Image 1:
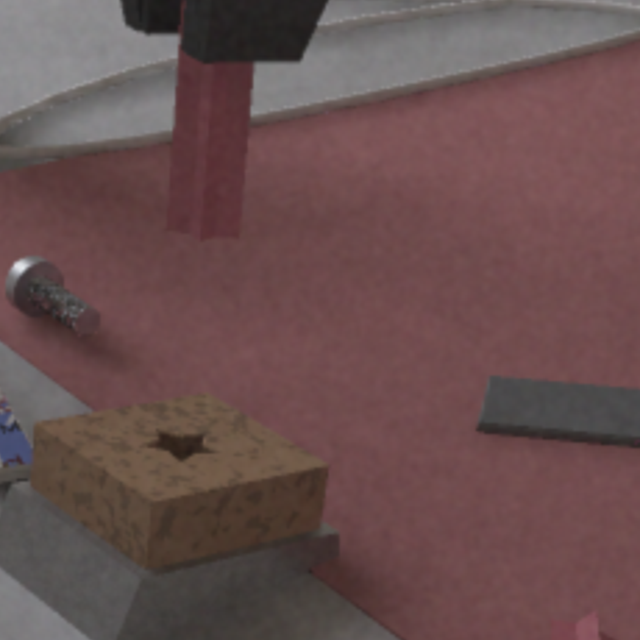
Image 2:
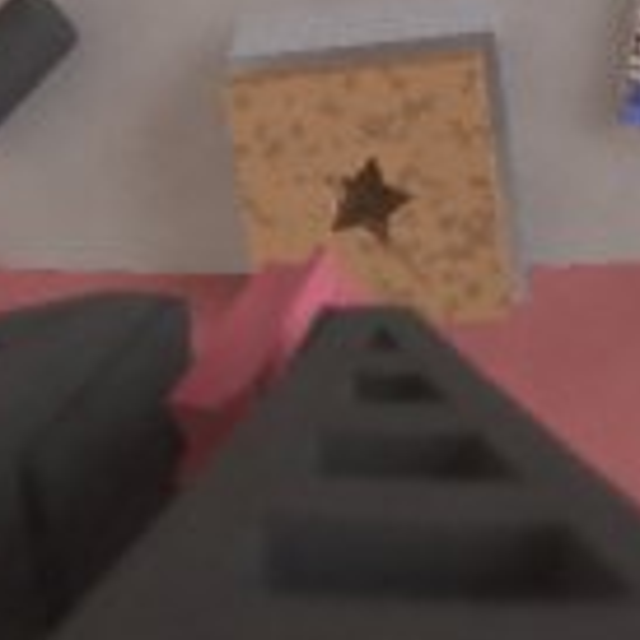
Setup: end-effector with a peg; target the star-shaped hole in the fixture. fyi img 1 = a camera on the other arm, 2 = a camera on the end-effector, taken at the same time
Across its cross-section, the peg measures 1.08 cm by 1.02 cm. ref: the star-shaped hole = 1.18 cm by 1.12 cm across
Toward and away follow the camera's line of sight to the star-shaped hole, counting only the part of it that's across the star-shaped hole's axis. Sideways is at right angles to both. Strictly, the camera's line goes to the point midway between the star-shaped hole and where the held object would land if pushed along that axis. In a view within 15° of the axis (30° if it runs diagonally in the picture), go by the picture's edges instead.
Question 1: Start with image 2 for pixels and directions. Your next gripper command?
Turn the peg 7 degrees anticlockwise, as seen from its back end. Then slide it straight in.

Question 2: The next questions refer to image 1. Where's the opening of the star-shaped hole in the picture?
(181, 444)

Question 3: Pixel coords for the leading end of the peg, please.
(204, 231)

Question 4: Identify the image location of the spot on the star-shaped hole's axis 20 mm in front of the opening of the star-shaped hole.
(194, 321)

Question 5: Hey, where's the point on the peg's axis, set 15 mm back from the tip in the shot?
(212, 128)

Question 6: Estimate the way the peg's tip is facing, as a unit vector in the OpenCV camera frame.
[-0.10, 0.89, 0.45]

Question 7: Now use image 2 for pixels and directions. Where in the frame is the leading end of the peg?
(314, 294)

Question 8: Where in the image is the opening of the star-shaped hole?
(364, 202)

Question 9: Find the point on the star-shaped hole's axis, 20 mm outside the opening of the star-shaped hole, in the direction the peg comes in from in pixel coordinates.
(337, 250)

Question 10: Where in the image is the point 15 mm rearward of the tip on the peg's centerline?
(284, 349)

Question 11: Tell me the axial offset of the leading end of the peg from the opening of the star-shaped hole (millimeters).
34

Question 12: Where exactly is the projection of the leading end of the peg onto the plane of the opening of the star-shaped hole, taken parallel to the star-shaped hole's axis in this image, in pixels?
(364, 203)

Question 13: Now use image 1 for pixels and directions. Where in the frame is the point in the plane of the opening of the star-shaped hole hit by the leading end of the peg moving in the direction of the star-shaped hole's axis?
(182, 444)
